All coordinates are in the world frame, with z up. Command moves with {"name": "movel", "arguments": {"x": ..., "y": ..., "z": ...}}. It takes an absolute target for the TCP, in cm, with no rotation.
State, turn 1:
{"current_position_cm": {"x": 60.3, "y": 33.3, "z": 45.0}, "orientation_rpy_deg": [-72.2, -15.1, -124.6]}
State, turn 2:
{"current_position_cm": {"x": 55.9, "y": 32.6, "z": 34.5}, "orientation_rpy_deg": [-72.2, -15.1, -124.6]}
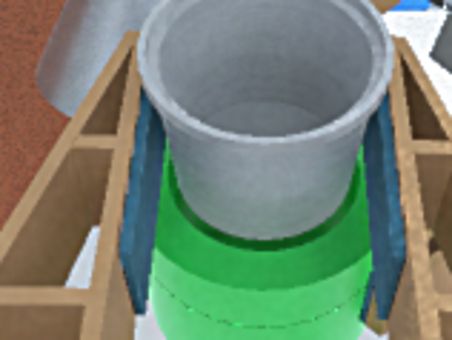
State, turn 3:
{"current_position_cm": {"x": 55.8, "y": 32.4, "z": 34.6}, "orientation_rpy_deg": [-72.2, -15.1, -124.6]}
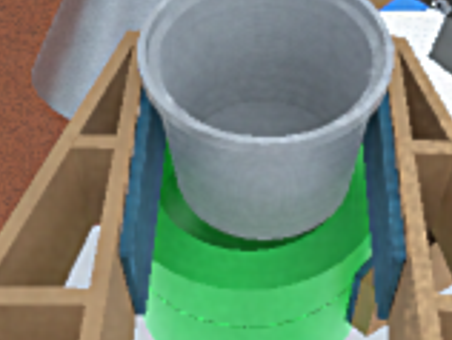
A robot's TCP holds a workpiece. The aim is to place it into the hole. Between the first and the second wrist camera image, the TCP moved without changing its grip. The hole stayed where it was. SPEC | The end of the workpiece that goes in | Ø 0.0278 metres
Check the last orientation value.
[-72.2, -15.1, -124.6]
